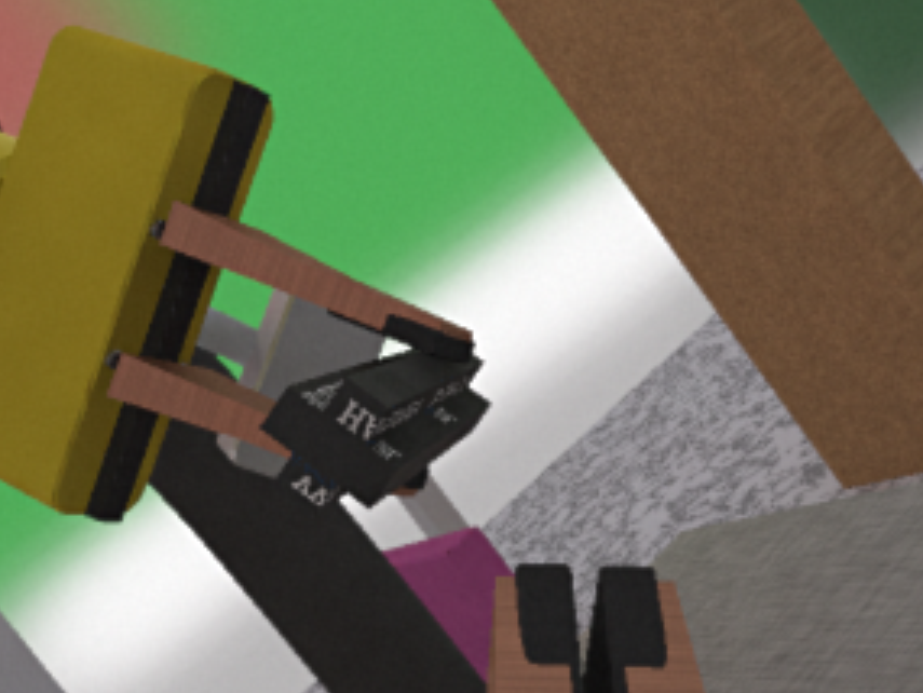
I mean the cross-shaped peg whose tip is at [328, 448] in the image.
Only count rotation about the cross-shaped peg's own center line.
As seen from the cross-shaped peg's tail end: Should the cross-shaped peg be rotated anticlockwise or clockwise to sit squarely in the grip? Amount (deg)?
Clockwise, 16°

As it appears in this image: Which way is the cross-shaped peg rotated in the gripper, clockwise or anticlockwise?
Clockwise
